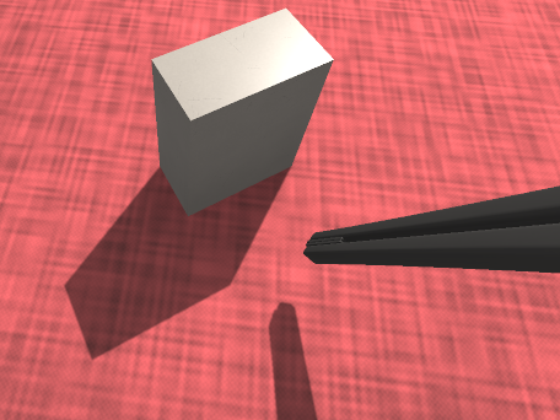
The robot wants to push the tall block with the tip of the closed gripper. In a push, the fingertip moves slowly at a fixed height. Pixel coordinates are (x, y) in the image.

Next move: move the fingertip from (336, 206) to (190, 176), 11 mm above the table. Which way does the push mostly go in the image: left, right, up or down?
left

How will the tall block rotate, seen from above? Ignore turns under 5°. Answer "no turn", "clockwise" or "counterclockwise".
clockwise
